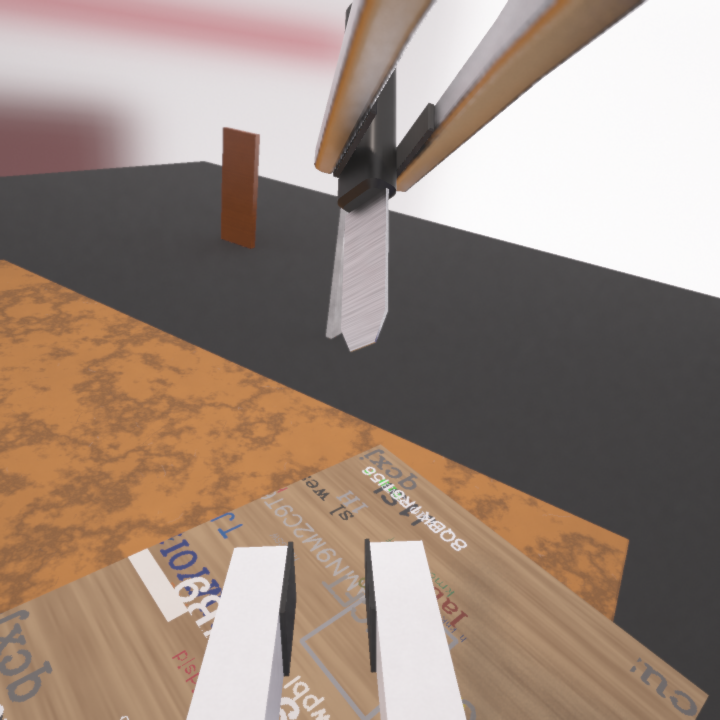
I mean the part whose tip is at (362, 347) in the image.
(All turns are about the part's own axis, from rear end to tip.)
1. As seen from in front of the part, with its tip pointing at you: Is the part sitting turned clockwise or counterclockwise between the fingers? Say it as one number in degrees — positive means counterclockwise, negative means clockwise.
-19
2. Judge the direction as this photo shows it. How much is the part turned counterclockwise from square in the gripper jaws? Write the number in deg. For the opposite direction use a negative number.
-19
